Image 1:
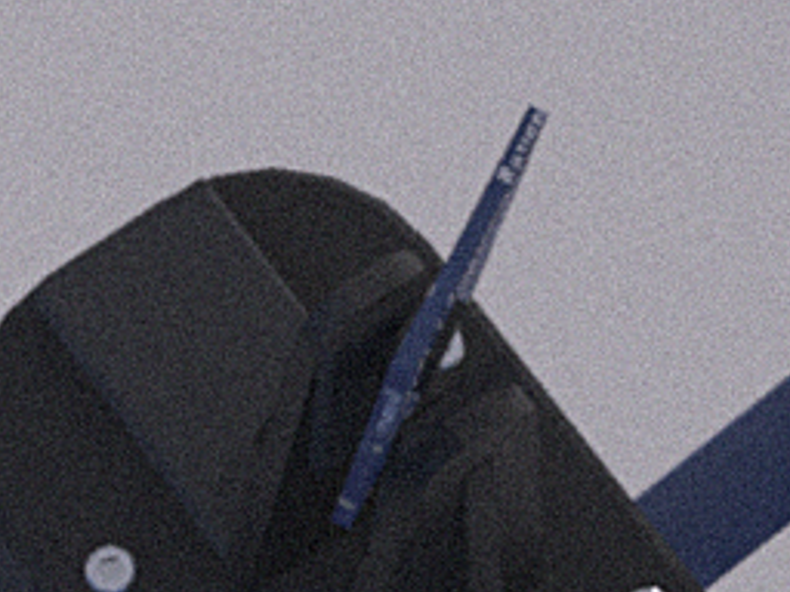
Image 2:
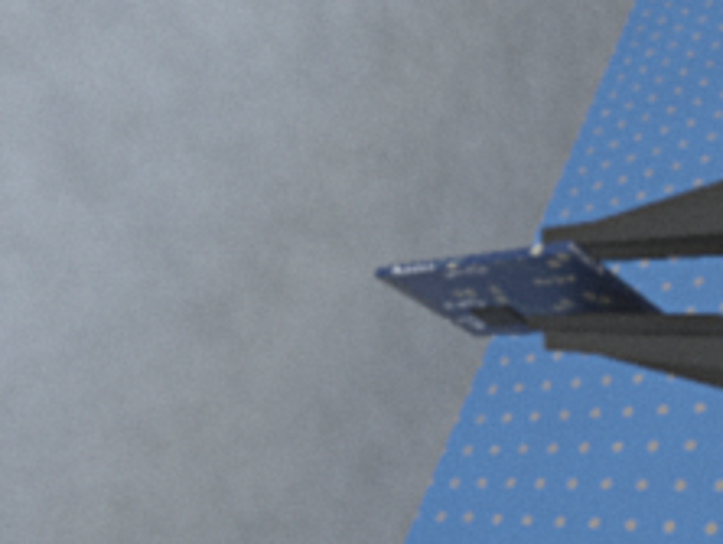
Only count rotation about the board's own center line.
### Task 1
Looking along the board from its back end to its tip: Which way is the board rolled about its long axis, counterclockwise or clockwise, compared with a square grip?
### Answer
Clockwise
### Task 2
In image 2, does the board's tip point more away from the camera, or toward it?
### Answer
Away
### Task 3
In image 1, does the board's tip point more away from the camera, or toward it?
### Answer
Toward
